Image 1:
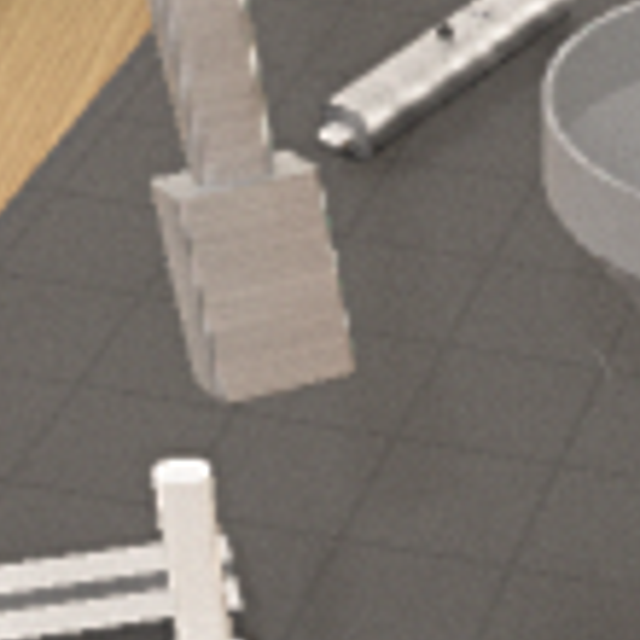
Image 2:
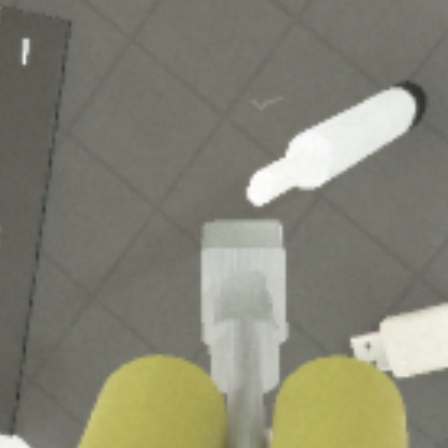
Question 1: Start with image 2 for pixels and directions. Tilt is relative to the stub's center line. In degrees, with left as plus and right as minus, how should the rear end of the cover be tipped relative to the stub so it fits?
+20°

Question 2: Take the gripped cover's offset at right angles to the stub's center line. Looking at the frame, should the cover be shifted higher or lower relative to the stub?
Higher

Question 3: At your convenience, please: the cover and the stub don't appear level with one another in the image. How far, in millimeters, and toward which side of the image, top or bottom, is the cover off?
Toward the bottom, 9 mm

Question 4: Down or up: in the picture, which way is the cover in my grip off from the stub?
down

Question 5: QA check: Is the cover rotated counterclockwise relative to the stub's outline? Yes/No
Yes

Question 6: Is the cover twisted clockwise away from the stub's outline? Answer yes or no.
No

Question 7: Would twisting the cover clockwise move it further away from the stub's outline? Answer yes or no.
No
